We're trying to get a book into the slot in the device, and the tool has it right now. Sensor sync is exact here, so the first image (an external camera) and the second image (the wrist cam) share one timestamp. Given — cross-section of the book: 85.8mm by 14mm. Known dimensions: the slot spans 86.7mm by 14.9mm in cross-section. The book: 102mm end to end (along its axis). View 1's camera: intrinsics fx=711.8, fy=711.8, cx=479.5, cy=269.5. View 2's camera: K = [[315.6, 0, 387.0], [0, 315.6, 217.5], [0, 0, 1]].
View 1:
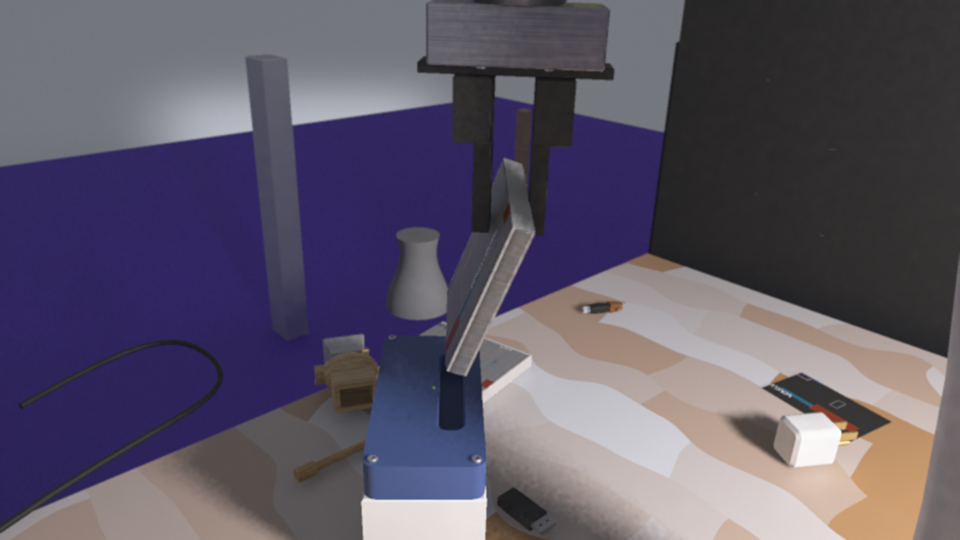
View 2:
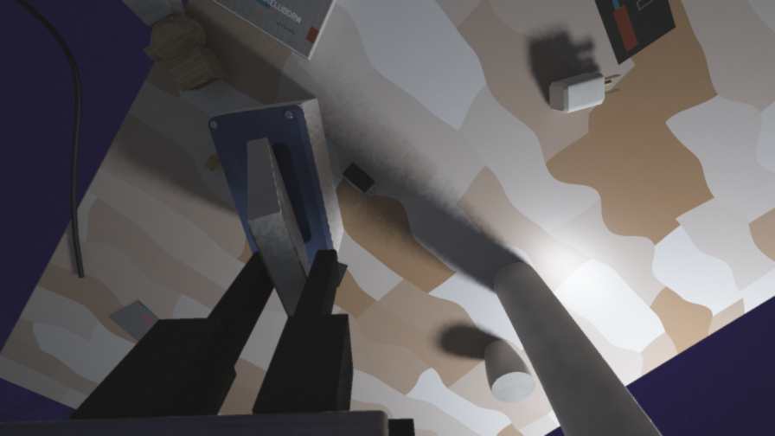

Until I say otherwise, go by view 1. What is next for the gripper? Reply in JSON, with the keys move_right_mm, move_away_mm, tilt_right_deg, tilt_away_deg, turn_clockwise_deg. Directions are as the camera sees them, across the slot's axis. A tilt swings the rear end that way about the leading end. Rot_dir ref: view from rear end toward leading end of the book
{"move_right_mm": -2.7, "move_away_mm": -11.4, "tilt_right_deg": -19, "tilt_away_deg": 9, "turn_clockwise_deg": 2}

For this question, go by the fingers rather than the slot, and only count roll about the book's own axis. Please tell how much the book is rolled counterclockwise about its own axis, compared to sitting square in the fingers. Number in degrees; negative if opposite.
+6.3

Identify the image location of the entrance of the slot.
(451, 388)

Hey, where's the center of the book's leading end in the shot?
(456, 329)

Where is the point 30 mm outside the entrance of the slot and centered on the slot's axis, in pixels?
(451, 347)

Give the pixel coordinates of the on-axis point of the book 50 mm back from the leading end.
(484, 266)

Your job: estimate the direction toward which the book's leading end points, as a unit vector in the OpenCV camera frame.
[-0.35, 0.79, 0.50]

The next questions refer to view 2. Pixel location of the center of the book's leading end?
(278, 198)

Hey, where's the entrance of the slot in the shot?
(291, 196)

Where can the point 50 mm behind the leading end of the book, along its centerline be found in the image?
(285, 235)

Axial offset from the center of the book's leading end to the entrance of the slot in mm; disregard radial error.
36.4 mm

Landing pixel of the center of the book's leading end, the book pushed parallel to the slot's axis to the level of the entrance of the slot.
(291, 182)

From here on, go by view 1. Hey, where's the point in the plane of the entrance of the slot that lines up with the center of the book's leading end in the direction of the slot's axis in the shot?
(455, 378)

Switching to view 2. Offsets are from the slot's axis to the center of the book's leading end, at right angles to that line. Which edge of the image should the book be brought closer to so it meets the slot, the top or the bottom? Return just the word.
bottom

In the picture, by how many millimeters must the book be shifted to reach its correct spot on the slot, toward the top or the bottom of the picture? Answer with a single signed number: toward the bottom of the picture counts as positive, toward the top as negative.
+11.6 mm
